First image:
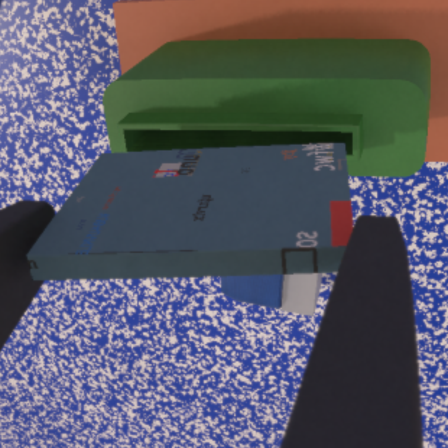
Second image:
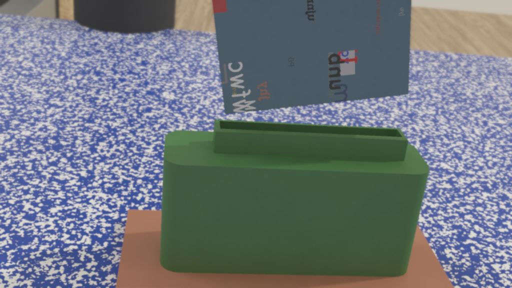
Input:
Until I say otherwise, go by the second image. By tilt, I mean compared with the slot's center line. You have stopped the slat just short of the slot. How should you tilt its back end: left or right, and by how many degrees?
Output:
Right, 9°
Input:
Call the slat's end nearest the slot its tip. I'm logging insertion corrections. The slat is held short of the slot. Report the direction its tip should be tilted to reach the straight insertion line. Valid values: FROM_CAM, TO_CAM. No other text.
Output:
TO_CAM
